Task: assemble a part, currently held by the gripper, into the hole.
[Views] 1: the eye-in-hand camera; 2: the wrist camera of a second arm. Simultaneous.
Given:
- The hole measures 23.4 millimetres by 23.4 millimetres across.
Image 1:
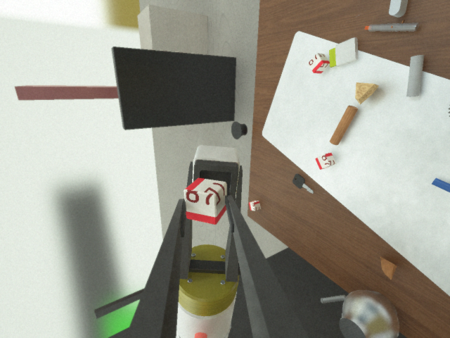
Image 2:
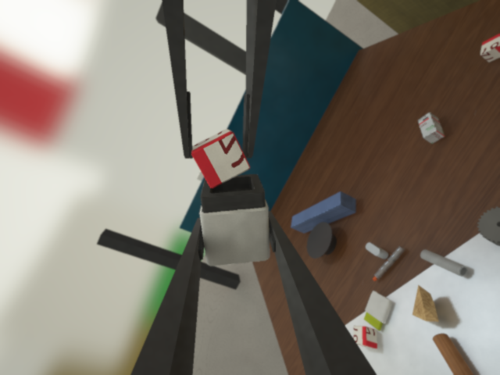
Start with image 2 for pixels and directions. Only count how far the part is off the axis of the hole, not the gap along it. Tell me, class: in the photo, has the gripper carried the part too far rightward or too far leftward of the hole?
It has carried it too far leftward.
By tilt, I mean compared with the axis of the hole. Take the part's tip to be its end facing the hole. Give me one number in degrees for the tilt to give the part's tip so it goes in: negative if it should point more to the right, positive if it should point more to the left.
+22°
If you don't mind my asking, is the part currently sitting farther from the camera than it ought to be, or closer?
closer
